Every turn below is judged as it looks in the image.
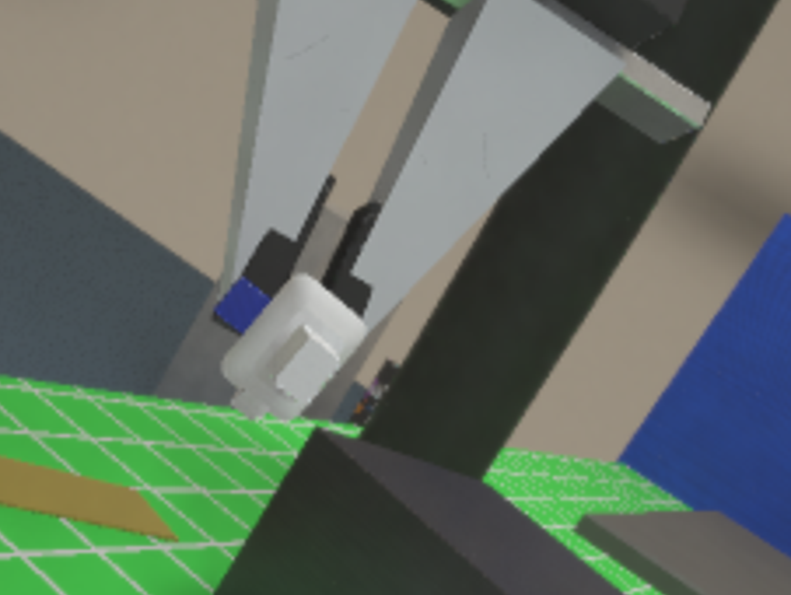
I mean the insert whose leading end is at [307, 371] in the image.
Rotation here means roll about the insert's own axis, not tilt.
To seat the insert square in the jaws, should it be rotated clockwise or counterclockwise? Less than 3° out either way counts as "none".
counterclockwise
